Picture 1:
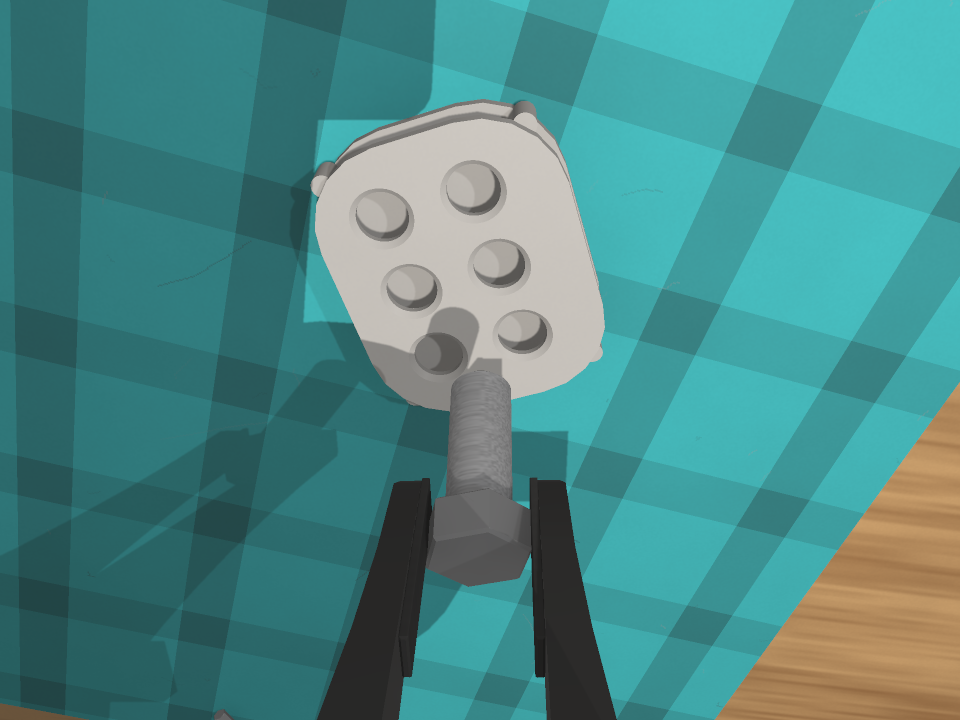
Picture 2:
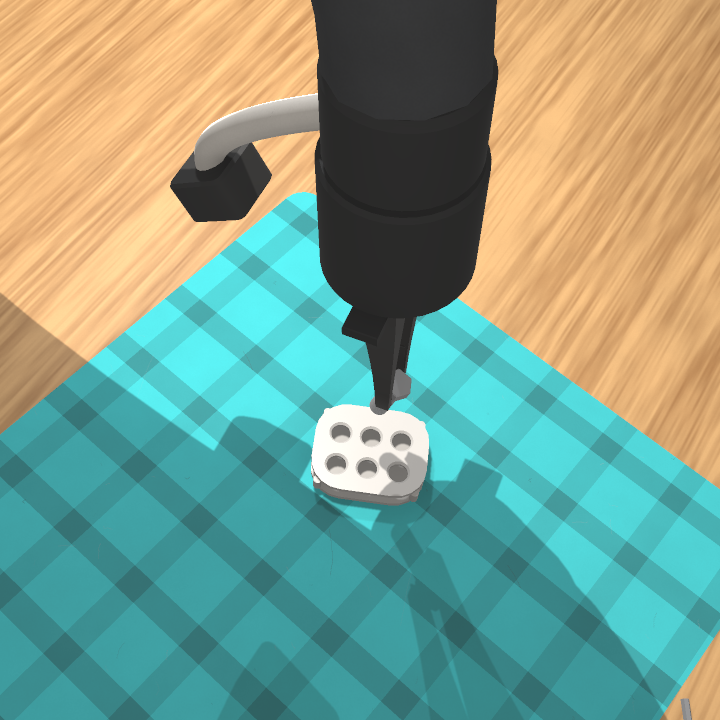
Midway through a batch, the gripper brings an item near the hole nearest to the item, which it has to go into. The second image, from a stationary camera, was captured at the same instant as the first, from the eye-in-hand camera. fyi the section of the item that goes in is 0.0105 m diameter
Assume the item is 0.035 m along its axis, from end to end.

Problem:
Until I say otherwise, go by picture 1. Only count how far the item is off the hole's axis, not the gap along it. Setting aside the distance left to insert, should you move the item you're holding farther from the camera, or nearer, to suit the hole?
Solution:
Nearer
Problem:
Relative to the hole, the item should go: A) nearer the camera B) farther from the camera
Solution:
A
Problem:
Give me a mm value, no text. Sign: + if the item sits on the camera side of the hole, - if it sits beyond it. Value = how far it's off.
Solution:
-1.3
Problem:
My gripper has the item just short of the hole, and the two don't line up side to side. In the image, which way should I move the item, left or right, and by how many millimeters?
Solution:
Right, 2.8 mm
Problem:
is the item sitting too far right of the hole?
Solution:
no
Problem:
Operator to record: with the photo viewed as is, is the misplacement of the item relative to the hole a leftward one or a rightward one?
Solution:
Leftward
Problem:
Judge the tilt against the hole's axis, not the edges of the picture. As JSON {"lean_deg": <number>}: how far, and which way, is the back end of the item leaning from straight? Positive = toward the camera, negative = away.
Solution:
{"lean_deg": -14}
